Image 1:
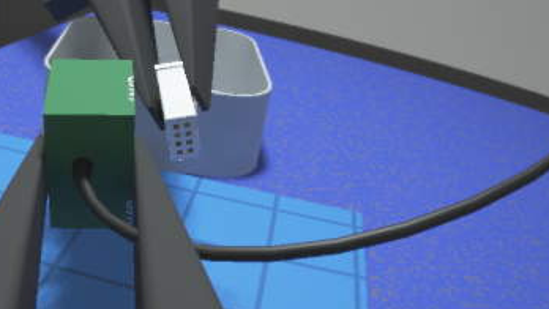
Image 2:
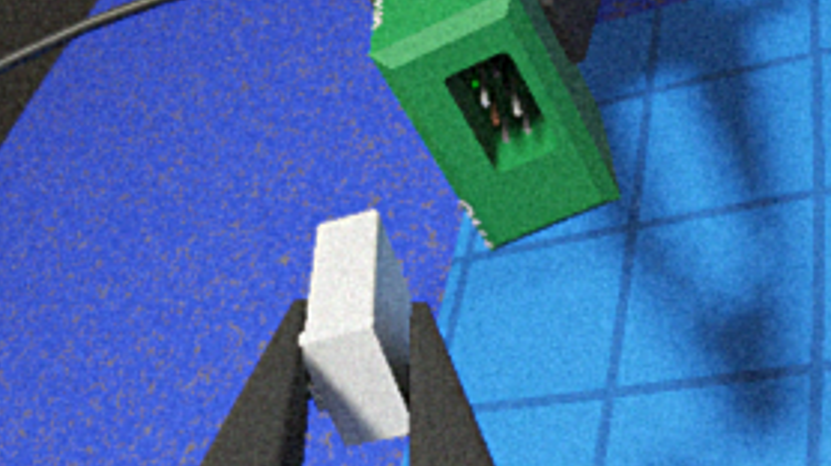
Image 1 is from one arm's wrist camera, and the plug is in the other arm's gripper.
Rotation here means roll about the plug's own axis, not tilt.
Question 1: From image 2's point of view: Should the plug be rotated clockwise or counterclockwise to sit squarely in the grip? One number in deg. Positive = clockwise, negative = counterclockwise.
+19

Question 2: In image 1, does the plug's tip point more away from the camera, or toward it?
Toward

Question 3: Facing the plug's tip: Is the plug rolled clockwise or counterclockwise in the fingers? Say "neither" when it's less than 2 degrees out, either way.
Clockwise

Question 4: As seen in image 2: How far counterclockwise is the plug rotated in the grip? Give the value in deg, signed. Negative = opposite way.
+19

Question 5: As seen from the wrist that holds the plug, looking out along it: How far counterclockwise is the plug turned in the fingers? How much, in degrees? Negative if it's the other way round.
+19
